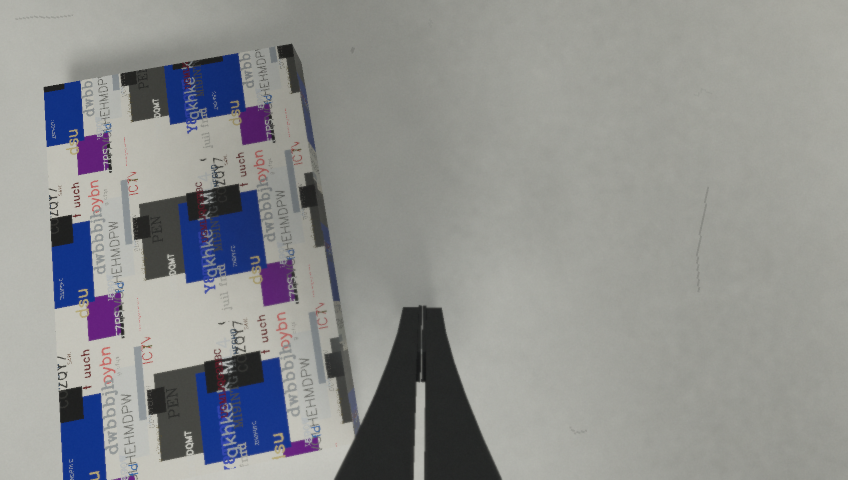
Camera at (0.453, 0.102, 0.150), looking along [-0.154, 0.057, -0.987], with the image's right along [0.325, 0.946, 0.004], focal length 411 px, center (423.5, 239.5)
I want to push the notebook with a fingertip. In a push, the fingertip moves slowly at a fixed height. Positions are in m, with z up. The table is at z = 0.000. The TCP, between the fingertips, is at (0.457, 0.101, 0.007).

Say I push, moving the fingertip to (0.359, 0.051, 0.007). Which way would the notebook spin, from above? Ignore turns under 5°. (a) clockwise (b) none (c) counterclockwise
c

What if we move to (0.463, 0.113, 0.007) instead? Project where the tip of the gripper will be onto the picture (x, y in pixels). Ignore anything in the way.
(463, 325)
